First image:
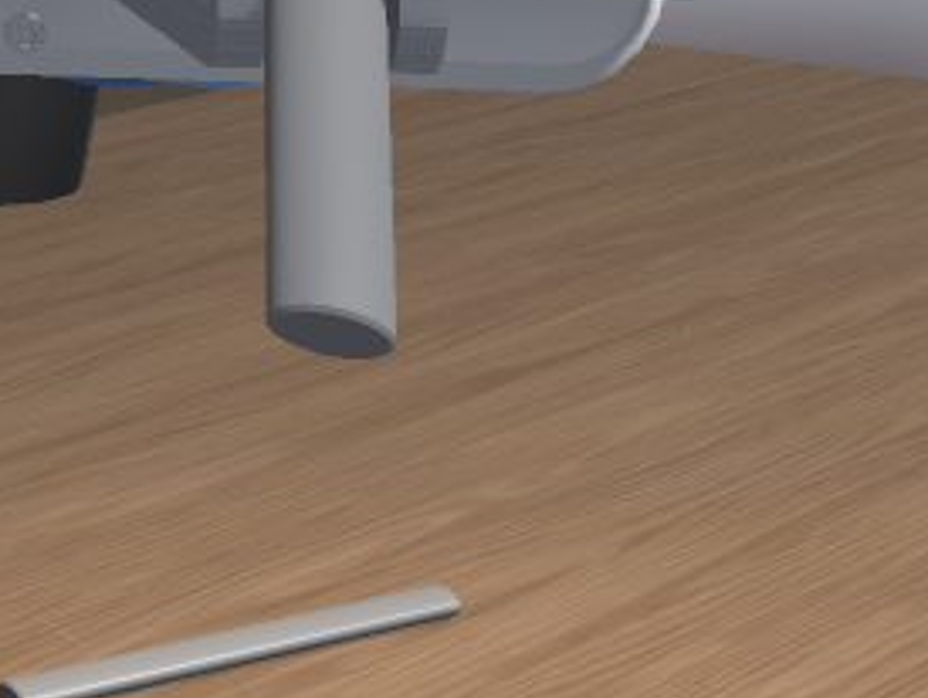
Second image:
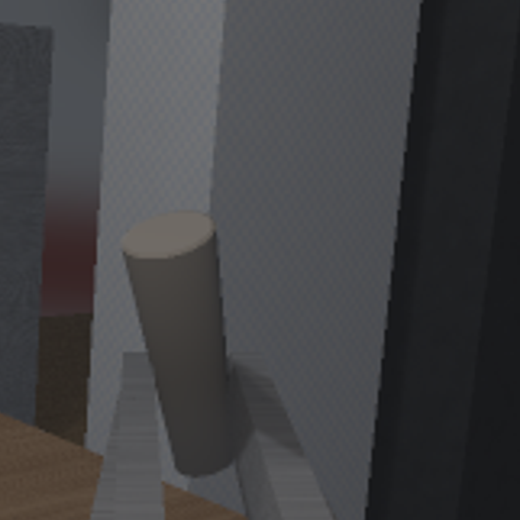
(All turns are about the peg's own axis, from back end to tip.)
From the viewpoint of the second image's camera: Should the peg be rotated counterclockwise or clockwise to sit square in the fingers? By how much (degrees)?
clockwise, 12 deg

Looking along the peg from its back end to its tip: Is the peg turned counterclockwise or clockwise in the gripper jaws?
counterclockwise

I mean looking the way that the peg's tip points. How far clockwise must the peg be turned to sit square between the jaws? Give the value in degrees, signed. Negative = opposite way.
+12
